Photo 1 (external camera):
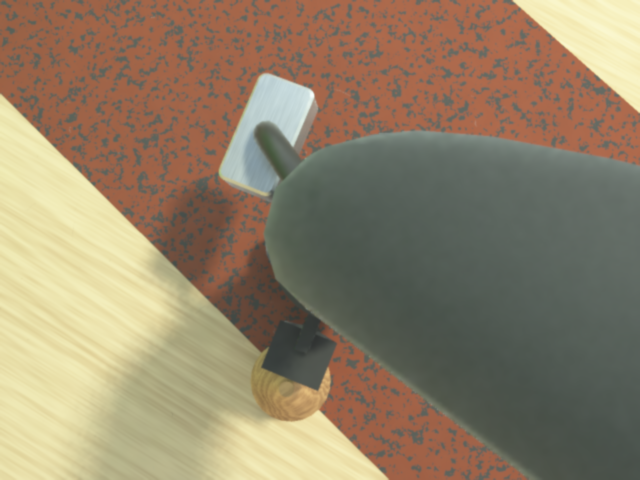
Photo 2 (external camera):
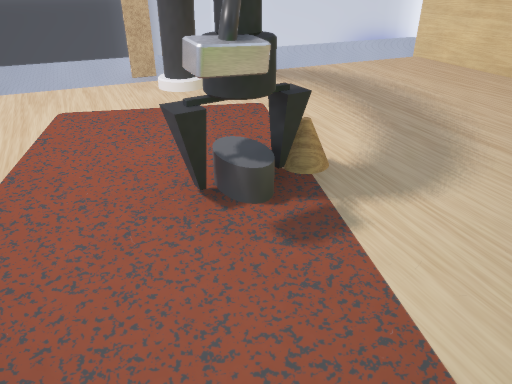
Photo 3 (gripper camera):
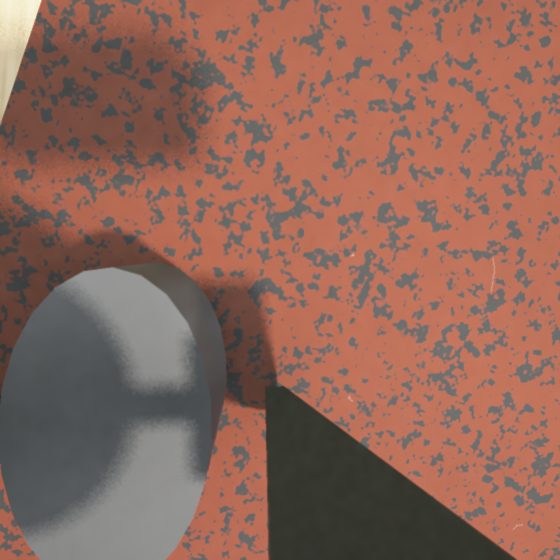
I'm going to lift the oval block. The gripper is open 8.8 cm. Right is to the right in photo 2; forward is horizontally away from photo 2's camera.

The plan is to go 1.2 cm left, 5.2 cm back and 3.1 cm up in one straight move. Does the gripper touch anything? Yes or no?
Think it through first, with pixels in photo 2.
Path of the gripper's tip: (241, 176) to (226, 171)
Height above the table: 0.5 cm to 3.6 cm
After 3.2 cm, a finger hits the oval block at (266, 146).
Answer: Yes
